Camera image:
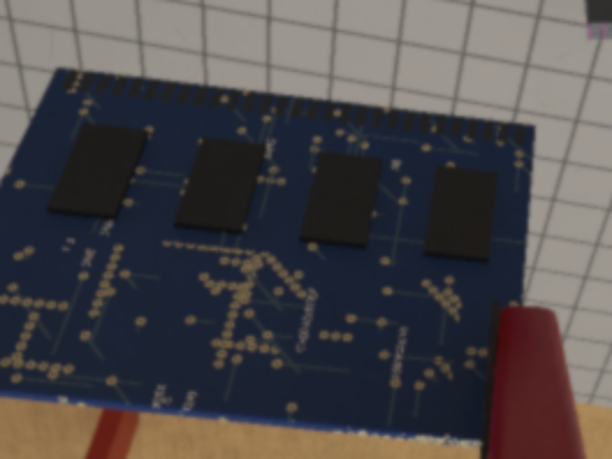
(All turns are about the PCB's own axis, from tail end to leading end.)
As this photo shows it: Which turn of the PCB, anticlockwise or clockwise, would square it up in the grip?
anticlockwise
